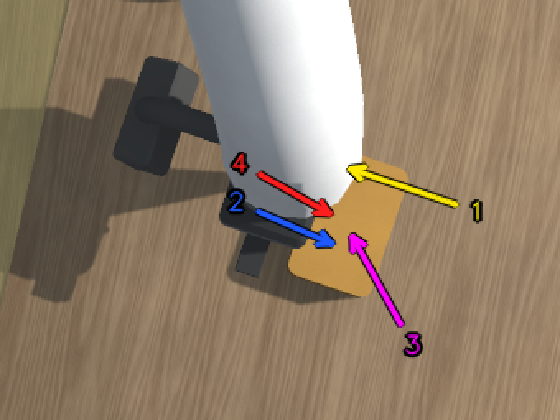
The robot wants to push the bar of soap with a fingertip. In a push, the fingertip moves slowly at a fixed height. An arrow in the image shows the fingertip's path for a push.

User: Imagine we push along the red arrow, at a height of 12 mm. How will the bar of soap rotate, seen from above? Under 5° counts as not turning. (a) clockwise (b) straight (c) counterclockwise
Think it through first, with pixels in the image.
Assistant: The push goes from [260, 174] to [329, 213].
In the image, it goes mostly right.
The center of mass is at [346, 223].
The push's line passes through the center of mass.
Pushing right, through the center of mass, slides it with almost no turn.
Answer: b
